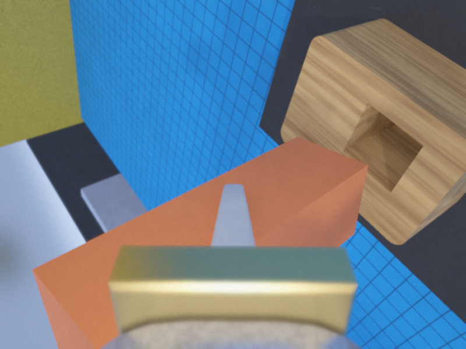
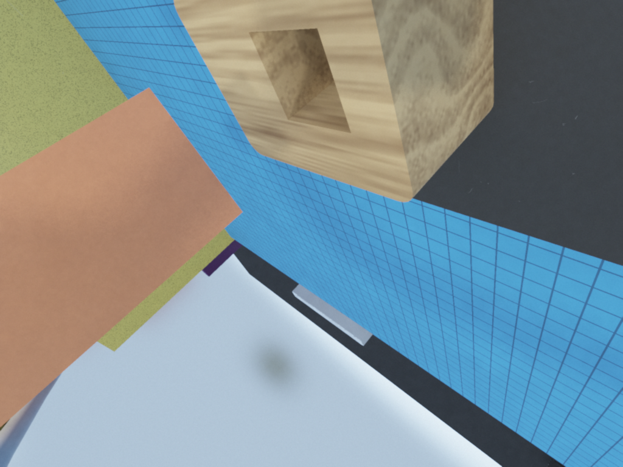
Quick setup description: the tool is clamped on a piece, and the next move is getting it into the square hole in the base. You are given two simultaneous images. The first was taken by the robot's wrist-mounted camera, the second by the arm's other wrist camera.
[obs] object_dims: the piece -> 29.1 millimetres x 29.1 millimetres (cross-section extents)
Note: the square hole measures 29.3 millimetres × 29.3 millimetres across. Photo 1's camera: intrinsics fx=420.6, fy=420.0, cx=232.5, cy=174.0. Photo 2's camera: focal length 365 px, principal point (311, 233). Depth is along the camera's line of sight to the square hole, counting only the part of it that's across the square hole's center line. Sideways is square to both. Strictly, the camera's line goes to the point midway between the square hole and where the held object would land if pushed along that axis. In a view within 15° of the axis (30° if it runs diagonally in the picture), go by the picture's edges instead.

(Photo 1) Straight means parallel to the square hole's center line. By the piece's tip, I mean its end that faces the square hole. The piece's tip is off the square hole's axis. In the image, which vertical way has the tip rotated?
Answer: Up
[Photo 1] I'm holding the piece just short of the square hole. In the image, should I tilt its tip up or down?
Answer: Down
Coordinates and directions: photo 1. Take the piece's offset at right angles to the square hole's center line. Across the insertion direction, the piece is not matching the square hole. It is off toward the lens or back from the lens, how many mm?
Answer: Toward the lens, 7.4 mm.
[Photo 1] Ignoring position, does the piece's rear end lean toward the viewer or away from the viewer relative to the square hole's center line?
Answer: Toward
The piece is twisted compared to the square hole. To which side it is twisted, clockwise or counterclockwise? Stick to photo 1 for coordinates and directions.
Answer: Counterclockwise
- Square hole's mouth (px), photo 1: (379, 148)
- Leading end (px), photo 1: (325, 184)
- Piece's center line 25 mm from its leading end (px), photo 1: (282, 213)
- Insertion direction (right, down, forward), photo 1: [0.78, -0.36, 0.51]
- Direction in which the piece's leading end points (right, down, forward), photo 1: [0.71, -0.36, 0.60]
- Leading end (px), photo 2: (178, 163)
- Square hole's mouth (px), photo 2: (299, 82)
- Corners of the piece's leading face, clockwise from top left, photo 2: (149, 87), (242, 212), (197, 212), (121, 120)
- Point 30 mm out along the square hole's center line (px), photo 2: (222, 145)
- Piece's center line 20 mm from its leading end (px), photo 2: (102, 218)
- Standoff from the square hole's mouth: 43.3 mm
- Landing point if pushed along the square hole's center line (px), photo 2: (304, 63)
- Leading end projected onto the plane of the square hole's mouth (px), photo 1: (394, 146)
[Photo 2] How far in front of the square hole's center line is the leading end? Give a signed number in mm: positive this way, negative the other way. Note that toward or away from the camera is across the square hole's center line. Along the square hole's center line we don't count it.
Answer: 7.0
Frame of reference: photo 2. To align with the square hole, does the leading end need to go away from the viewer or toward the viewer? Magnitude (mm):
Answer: Away, 7.0 mm
